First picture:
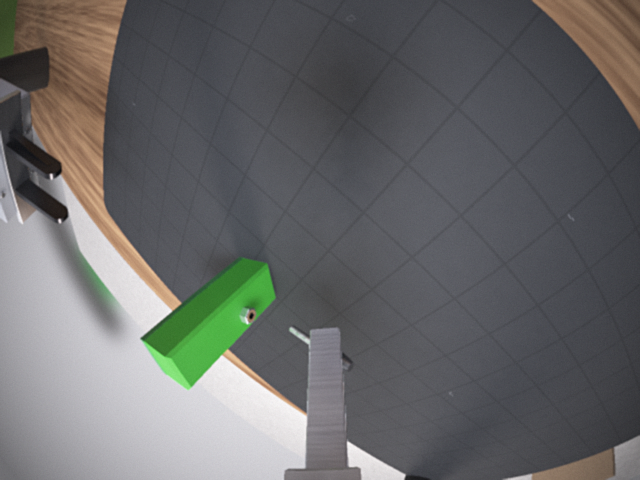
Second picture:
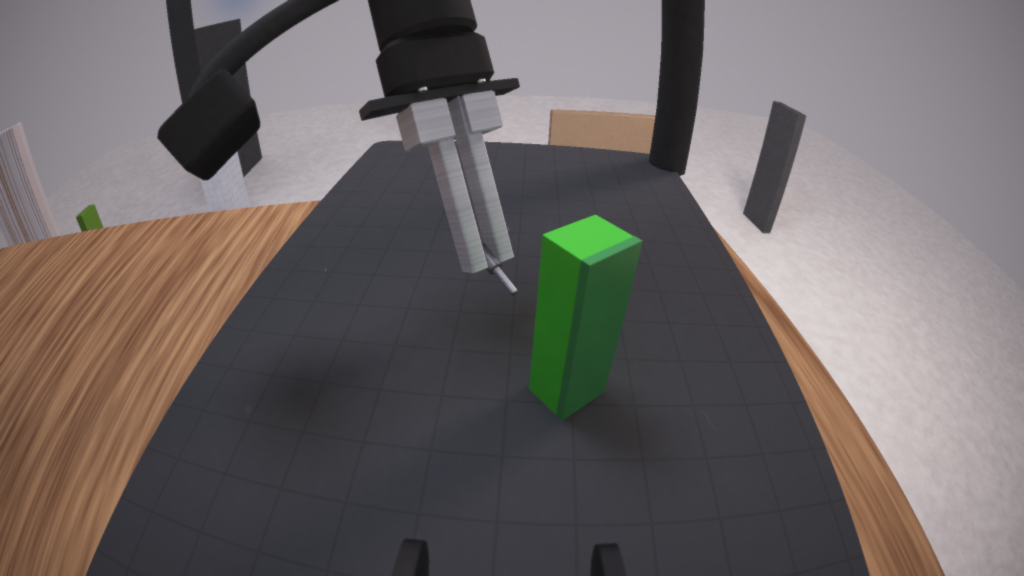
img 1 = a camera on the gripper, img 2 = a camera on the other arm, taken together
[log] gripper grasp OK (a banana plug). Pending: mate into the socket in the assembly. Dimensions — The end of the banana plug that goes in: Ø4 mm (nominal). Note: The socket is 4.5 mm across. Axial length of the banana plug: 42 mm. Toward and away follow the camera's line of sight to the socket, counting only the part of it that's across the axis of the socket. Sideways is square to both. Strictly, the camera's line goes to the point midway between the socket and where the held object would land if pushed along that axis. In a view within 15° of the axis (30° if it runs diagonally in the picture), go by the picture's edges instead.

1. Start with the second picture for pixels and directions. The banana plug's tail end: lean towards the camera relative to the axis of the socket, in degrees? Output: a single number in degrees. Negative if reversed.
14
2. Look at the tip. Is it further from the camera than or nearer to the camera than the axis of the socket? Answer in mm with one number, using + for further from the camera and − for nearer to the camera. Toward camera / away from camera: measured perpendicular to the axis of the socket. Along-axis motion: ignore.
1.0
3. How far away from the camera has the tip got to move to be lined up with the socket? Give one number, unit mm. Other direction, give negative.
-1.0
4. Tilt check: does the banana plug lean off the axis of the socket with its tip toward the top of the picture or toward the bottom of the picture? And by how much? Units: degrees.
11° down
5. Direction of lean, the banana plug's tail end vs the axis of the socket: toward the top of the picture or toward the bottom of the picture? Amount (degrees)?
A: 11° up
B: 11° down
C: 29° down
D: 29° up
A
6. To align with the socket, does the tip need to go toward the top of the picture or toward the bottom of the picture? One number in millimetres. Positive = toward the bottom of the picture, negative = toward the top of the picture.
-0.7
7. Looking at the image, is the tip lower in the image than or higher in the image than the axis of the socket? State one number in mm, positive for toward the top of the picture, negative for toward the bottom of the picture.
-0.7
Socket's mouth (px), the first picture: (251, 316)
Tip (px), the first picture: (291, 327)
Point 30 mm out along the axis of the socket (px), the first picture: (294, 330)
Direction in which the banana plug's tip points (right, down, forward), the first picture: [-0.71, -0.26, 0.66]
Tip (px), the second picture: (515, 293)
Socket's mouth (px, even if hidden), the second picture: (551, 321)
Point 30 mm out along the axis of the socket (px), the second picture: (512, 289)
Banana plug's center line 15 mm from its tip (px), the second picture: (498, 273)
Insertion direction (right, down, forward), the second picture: [0.61, 0.50, -0.62]
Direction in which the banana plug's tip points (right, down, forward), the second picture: [0.57, 0.72, -0.40]
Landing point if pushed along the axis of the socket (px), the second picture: (550, 322)
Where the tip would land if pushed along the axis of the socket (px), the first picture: (252, 314)
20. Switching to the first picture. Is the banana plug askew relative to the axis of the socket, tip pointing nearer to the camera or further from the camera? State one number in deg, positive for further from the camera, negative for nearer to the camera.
11
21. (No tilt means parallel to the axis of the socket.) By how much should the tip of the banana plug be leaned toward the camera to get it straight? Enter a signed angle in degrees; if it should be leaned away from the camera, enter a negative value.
11°
